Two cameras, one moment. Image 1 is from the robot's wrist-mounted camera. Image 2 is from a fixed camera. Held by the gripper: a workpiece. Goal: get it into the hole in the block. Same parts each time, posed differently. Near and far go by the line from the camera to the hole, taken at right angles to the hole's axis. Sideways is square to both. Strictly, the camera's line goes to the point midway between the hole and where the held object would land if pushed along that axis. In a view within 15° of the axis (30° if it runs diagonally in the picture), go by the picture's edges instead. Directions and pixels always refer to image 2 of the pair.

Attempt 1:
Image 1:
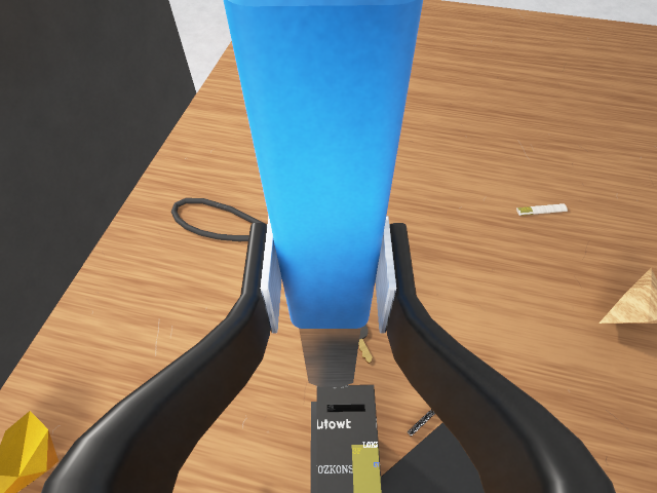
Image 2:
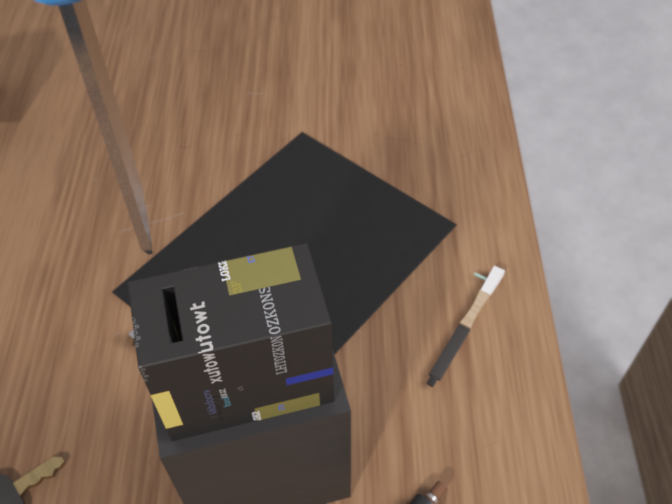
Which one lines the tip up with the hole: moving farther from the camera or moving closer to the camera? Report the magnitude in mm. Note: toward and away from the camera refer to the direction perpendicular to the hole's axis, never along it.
8.2 mm farther
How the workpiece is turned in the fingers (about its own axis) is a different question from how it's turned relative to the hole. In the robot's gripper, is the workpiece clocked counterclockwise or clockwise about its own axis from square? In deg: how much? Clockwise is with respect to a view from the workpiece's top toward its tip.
0°
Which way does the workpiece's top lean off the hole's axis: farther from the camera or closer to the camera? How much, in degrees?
1° closer
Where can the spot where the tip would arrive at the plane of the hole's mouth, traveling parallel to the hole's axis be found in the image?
(181, 335)
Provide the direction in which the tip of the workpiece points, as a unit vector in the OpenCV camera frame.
[0.00, 0.58, 0.81]

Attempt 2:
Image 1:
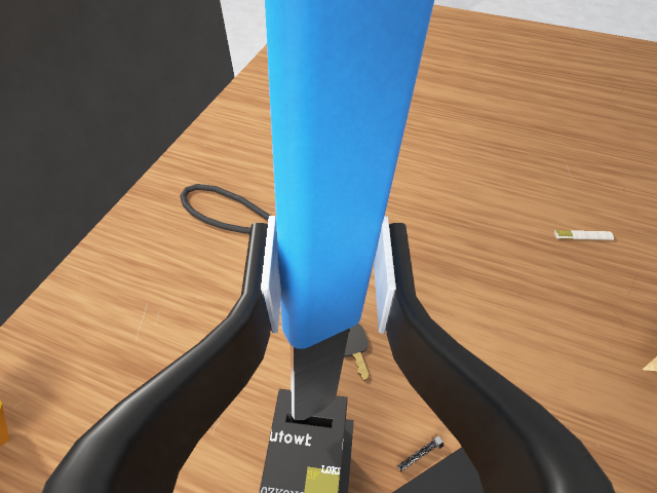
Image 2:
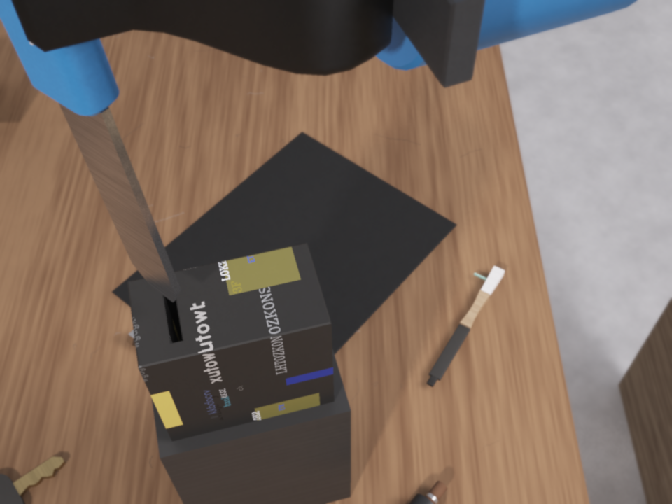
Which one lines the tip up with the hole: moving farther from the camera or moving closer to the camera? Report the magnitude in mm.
1.9 mm closer
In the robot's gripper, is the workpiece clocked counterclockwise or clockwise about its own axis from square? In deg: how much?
29° counterclockwise
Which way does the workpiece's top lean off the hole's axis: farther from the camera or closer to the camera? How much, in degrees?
3° farther
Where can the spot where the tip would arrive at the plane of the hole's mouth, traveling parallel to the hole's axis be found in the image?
(169, 309)
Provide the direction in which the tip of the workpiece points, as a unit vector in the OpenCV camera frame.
[0.08, 0.62, 0.78]

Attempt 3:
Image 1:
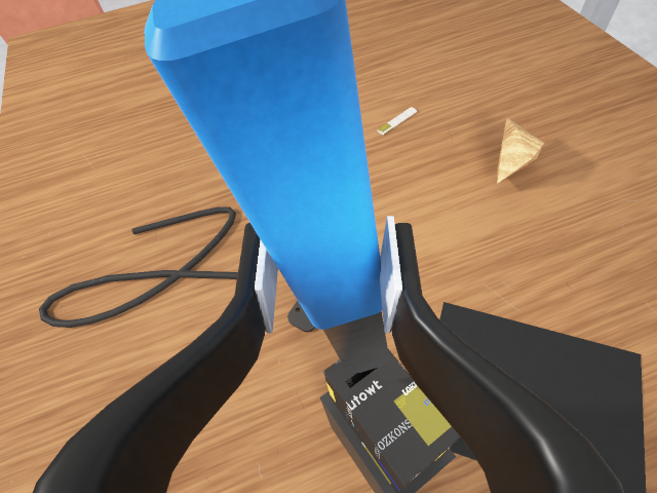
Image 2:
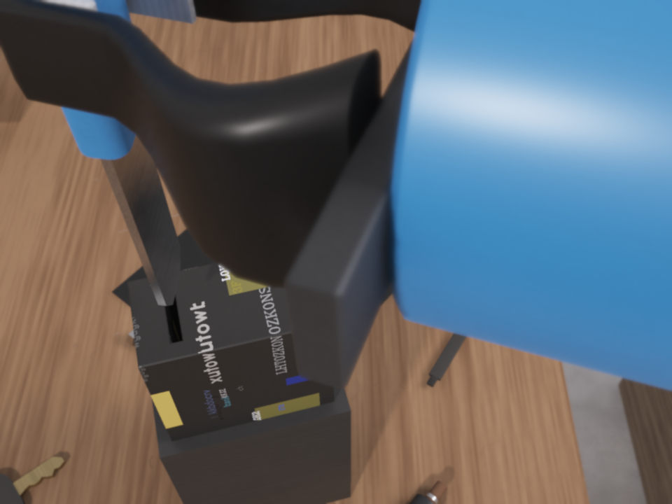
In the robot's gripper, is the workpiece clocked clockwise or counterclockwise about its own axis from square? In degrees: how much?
14° counterclockwise
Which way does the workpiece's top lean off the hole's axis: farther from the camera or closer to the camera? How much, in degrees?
6° closer
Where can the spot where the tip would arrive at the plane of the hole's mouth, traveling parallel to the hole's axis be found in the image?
(181, 311)
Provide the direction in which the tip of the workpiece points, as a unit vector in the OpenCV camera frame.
[-0.02, 0.50, 0.87]
